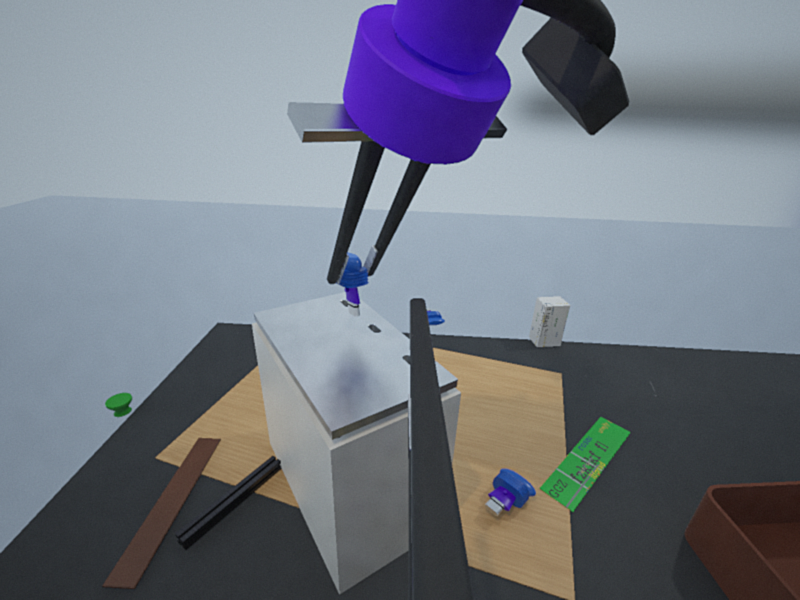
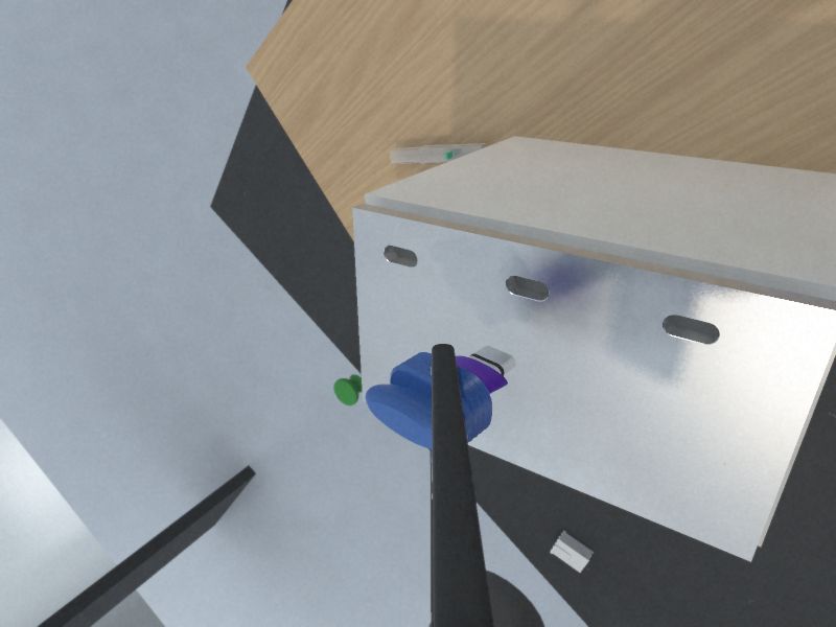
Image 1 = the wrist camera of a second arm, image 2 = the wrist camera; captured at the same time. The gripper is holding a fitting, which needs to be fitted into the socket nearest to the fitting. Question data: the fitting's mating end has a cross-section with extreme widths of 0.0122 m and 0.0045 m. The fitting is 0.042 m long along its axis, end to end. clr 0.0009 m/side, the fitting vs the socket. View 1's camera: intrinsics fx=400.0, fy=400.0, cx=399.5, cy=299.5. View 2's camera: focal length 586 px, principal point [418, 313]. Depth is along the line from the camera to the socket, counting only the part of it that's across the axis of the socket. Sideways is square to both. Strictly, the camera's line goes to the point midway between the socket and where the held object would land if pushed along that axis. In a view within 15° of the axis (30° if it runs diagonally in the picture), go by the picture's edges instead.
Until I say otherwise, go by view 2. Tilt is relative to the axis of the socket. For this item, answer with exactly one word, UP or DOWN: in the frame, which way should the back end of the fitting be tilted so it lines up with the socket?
DOWN

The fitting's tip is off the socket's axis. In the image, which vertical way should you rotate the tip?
Up

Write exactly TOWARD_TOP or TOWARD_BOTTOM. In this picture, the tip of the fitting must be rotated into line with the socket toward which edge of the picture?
TOWARD_TOP

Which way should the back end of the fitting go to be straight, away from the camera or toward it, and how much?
Toward the camera, 5.8 degrees.

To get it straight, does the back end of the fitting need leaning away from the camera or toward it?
Toward the camera

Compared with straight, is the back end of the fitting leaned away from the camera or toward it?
Away from the camera

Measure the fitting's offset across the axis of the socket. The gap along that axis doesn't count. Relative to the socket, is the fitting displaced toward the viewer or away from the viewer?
Away from the viewer

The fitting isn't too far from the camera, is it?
Yes, it is.

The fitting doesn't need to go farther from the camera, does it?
No, it doesn't.

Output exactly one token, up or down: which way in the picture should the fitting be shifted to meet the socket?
up

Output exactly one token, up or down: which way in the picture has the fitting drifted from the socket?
down

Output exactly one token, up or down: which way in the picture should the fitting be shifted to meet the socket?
up
